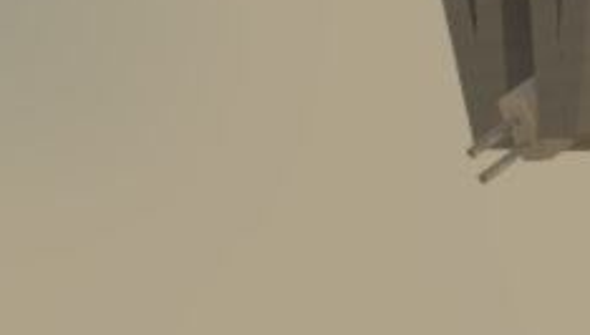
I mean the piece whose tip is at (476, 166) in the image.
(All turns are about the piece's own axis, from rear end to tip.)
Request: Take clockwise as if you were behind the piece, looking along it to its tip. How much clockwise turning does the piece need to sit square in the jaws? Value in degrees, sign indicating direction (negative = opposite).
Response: +4
